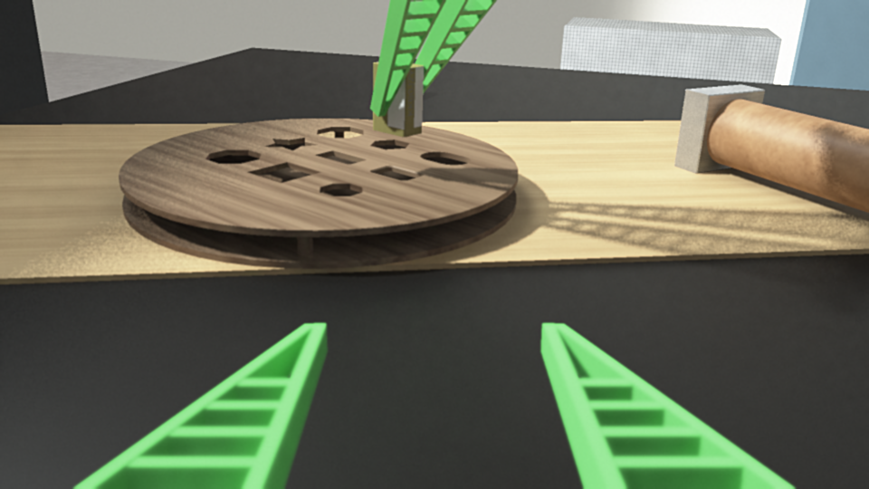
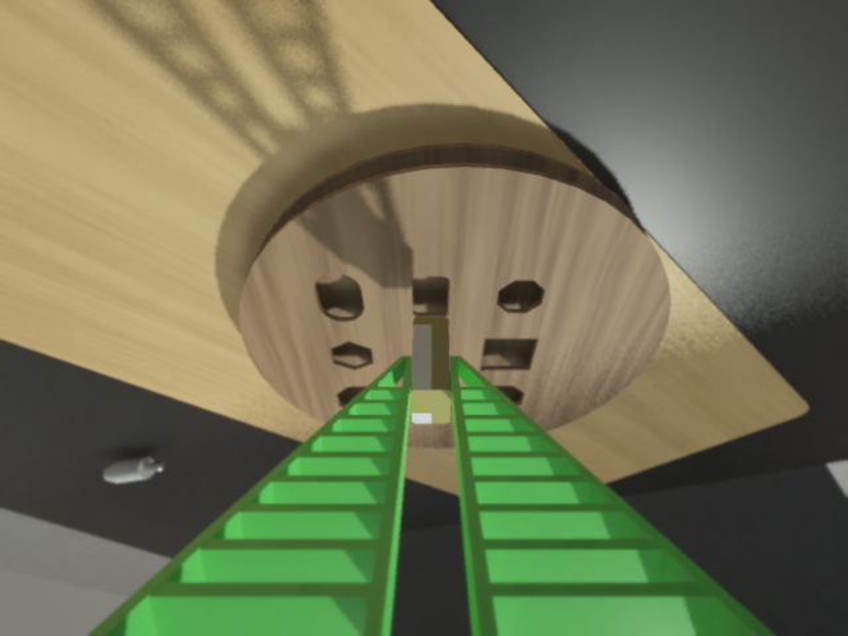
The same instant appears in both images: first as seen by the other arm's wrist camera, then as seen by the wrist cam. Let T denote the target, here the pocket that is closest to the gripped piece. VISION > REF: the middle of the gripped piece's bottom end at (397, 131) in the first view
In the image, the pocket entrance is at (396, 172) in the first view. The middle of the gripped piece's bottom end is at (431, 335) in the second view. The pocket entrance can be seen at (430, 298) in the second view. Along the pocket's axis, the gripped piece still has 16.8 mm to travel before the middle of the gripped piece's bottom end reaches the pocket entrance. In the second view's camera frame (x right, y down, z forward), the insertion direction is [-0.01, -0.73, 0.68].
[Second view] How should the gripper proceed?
It's lined up and straight, so push it straight in.
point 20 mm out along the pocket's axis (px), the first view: (397, 123)
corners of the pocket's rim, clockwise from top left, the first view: (369, 171), (390, 165), (424, 174), (404, 181)
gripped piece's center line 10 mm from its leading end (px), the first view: (397, 105)
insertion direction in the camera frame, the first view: [-0.03, 0.92, 0.38]
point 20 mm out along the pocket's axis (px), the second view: (430, 343)
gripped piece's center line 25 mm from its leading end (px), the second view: (431, 405)
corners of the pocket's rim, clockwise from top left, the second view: (411, 277), (449, 277), (447, 316), (412, 316)
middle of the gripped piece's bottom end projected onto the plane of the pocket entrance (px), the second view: (430, 297)
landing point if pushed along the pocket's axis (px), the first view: (396, 173)
